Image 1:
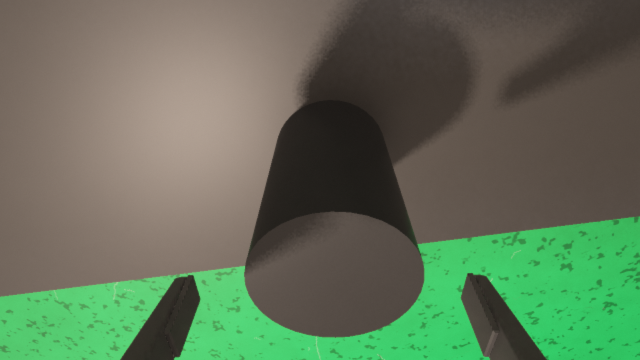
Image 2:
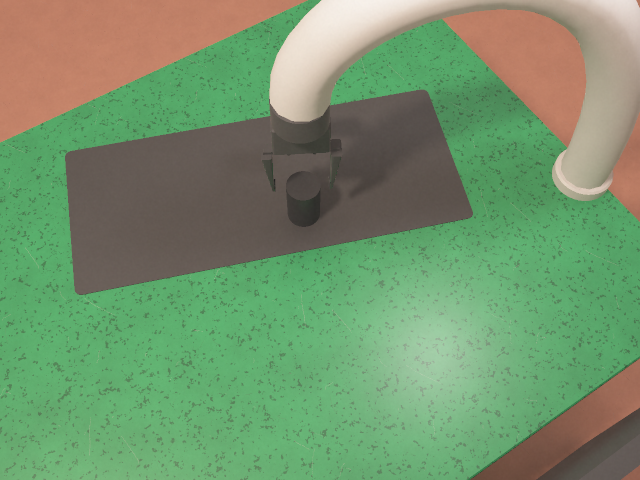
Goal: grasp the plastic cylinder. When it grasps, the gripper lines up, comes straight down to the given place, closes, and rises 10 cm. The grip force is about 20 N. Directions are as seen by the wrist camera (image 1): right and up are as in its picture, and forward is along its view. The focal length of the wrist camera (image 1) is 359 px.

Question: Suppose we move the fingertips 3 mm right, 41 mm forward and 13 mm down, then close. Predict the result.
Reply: The fingers miss it, and close on air.

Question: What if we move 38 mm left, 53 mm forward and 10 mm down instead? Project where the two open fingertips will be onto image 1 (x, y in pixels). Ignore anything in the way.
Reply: (150, 273) and (325, 271)

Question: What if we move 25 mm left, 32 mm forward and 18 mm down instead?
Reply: (158, 310) and (361, 309)
